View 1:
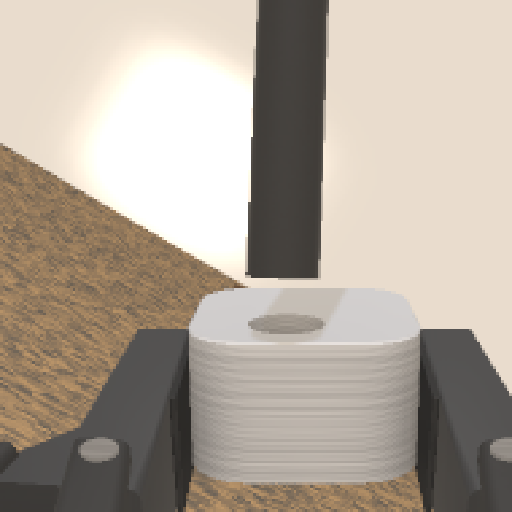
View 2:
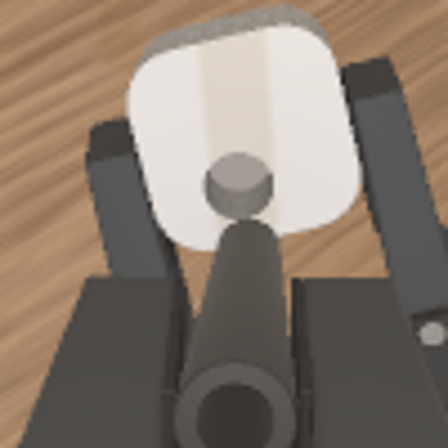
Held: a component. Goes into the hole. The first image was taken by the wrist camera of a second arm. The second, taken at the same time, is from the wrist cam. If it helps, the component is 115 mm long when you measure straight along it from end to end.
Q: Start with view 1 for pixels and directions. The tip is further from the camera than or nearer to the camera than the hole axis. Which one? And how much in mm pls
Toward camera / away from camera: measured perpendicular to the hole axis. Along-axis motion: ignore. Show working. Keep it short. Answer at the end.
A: View 1: tip at (282, 277), hole at (286, 323)
View 2: tip at (248, 250), hole at (238, 186)
Let g be the gap along the axis, d the offset away from view 1's camera, and s the offset to the right in view 1
s ≈ -0.5 mm
In view 1 it looks 6.3 mm out along the axis: 0.96 g + 0.26 d = 6.3
In view 2 it looks 10.0 mm out along the axis: 0.27 g - 0.93 d - 0.26 s = 10.0
Solving: g = 8.7 mm, d = -8.1 mm
So: Nearer, 8.1 mm
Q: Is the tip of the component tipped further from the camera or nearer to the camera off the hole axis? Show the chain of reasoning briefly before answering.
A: If it were straight, the component would be seen about 78° from end-on
It's seen about 89° from end-on
Its back end leans 89 - 78 = 11° further from the camera, so its tip points nearer to the camera
So: Nearer
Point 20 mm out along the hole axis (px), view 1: (285, 189)
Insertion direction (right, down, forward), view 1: [0.00, 0.99, 0.13]
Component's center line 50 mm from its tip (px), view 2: (244, 297)
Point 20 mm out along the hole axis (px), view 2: (238, 223)
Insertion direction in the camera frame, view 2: [0.01, -0.21, 0.98]
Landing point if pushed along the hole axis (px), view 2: (248, 233)
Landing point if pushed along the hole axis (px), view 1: (282, 339)
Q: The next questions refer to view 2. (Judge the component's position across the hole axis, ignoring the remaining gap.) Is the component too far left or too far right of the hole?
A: right
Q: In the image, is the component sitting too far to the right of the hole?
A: Yes
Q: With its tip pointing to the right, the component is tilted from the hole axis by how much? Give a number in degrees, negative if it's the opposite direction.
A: 1
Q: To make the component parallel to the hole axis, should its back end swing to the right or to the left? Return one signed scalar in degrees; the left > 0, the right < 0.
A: -1
